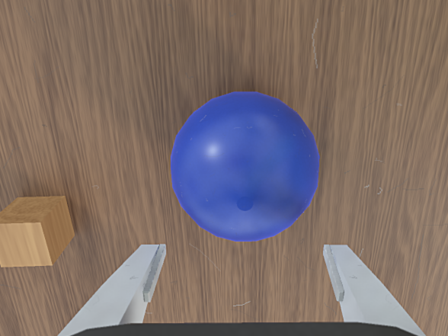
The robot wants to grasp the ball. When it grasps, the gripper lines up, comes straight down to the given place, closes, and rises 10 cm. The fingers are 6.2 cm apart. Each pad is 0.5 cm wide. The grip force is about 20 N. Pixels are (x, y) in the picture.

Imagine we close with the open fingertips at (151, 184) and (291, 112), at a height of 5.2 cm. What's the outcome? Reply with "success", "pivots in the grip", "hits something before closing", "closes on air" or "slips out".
slips out
